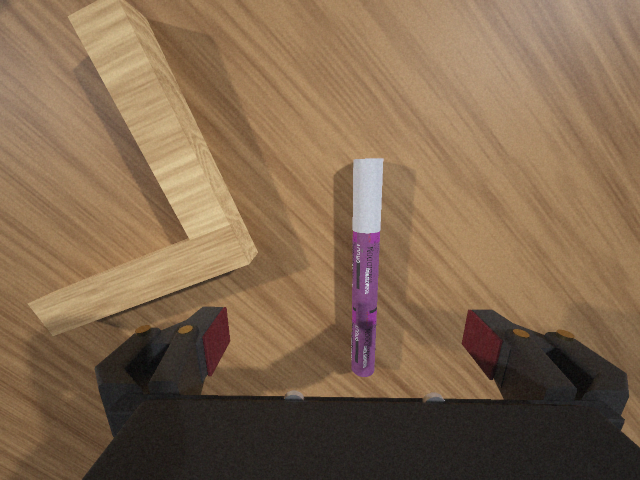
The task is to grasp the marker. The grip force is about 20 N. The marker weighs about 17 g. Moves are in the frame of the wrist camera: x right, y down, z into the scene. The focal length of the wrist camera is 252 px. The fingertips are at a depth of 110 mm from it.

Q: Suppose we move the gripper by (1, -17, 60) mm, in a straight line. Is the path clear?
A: No.
